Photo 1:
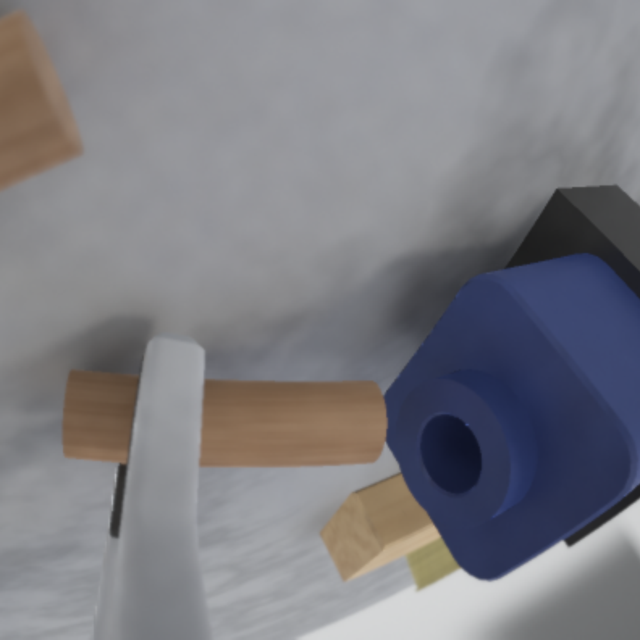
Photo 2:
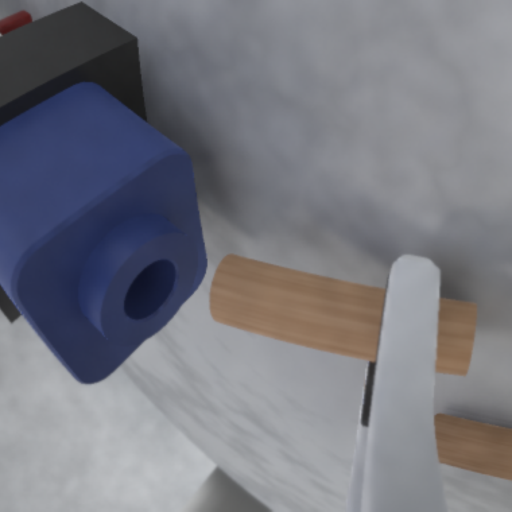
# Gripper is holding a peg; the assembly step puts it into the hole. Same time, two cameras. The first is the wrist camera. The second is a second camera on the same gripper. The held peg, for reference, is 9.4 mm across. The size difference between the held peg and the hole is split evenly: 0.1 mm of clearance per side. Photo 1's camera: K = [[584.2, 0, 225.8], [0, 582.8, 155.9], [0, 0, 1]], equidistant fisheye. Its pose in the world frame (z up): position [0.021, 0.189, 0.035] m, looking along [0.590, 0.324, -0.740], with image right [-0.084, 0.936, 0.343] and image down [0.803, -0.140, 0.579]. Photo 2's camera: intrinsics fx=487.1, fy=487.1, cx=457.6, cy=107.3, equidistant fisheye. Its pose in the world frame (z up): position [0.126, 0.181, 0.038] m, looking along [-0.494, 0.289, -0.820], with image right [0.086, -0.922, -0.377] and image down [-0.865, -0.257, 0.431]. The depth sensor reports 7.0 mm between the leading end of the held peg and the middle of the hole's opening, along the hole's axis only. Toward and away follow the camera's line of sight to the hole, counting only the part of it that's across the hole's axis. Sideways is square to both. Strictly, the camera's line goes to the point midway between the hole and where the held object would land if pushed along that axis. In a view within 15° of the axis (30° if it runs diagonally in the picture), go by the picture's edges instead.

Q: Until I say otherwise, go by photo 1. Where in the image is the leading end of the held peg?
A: [369, 422]
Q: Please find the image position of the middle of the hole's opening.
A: [447, 455]
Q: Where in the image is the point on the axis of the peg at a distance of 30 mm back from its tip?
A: [85, 415]
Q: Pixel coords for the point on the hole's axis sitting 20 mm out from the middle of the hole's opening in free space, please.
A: [293, 511]
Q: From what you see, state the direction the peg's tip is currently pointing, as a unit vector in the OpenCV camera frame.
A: [0.99, 0.08, 0.12]
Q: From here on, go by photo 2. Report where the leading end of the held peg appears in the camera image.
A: [225, 288]
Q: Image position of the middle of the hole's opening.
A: [152, 291]
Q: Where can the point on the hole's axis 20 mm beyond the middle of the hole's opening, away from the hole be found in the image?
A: [273, 385]
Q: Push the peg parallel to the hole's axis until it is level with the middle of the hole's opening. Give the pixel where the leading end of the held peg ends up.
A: [187, 259]
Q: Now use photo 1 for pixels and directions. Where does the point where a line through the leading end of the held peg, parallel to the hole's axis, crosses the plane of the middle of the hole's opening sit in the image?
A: [416, 407]
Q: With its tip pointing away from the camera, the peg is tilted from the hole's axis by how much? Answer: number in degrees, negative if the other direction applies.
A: -13
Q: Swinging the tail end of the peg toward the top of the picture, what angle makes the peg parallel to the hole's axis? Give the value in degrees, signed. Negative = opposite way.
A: -14
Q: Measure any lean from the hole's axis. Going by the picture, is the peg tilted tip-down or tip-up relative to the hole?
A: tip-down
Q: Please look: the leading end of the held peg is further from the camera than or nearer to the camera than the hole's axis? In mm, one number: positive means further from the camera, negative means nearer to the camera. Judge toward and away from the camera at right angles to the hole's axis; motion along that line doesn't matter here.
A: 2.3
